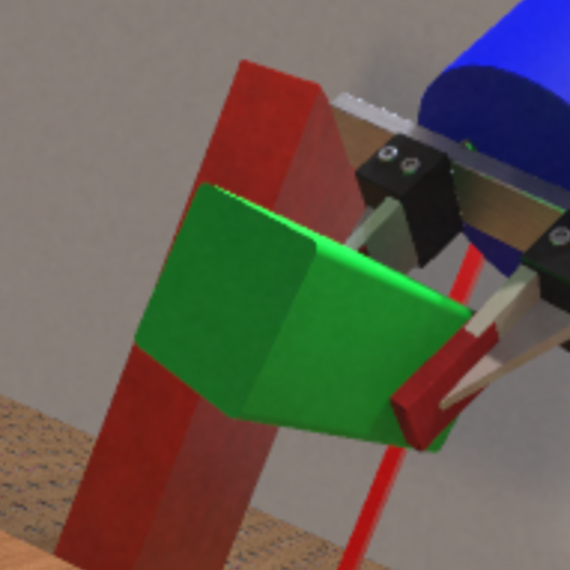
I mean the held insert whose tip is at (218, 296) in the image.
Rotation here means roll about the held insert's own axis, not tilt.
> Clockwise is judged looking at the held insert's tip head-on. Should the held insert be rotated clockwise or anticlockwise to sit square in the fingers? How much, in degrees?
2° clockwise
